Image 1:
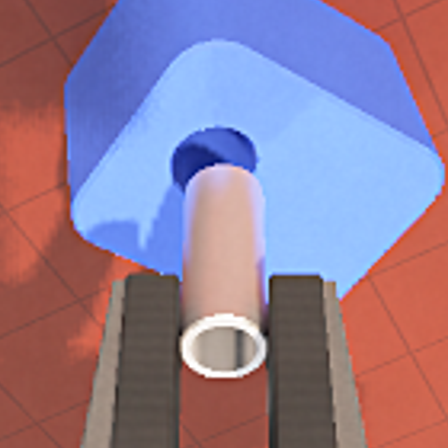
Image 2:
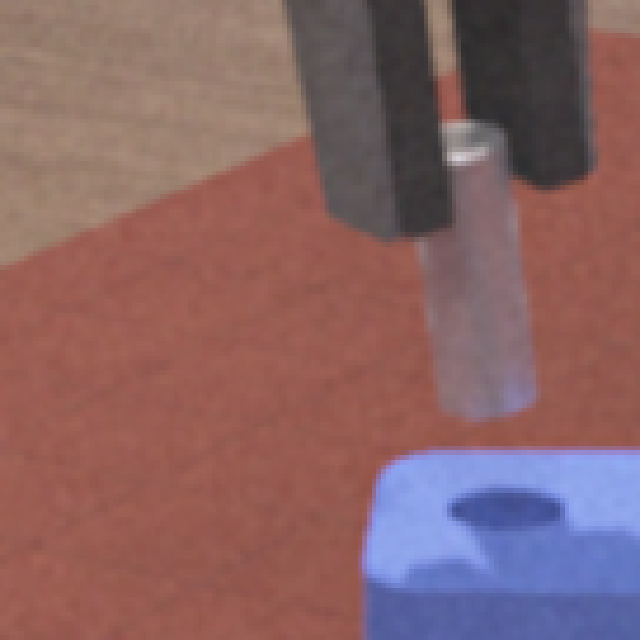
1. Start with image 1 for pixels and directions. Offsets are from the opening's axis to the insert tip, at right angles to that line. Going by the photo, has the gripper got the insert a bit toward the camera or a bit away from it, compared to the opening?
A bit toward the camera, 3 mm.
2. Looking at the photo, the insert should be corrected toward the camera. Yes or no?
No
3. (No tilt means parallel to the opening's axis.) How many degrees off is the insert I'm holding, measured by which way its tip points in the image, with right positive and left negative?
8°
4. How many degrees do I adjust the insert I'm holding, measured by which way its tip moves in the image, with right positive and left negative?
-8°
